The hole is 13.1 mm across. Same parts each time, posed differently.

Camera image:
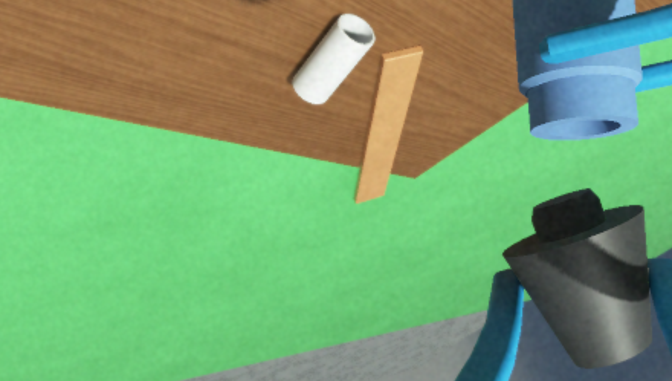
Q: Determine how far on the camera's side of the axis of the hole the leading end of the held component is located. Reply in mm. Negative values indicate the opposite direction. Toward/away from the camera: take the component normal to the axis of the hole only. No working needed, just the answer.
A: -3.0

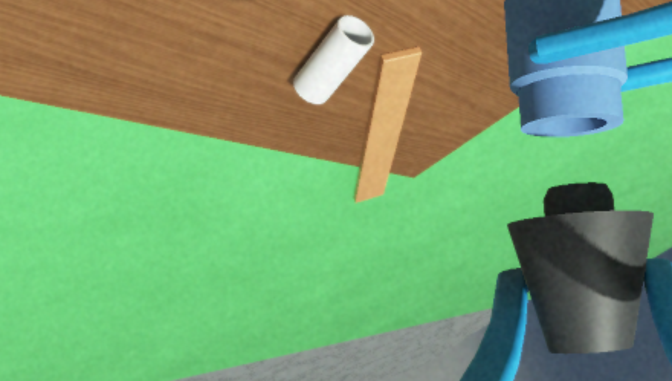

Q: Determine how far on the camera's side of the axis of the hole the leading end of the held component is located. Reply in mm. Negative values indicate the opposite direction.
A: 0.0

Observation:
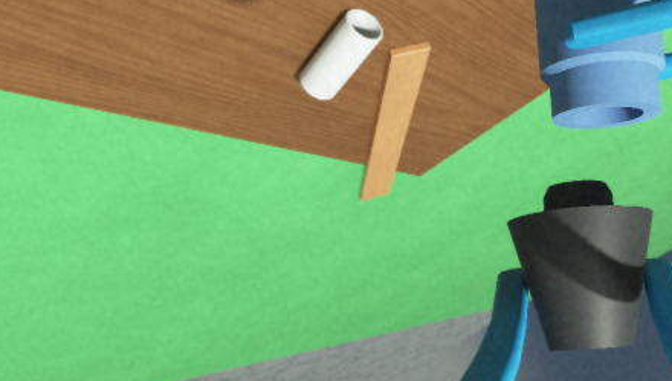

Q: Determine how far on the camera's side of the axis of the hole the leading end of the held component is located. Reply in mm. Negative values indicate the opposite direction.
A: -8.4

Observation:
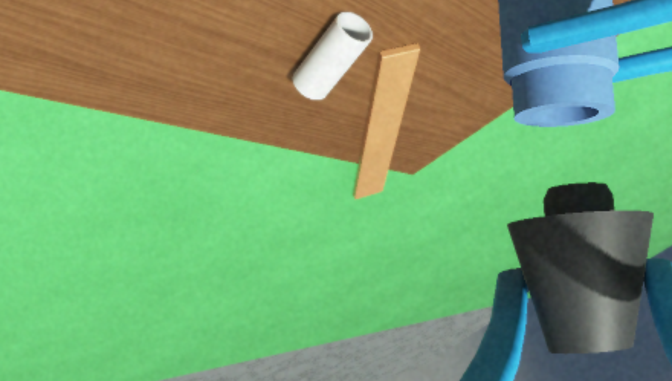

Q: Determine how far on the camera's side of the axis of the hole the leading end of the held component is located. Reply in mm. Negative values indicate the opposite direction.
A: 1.8
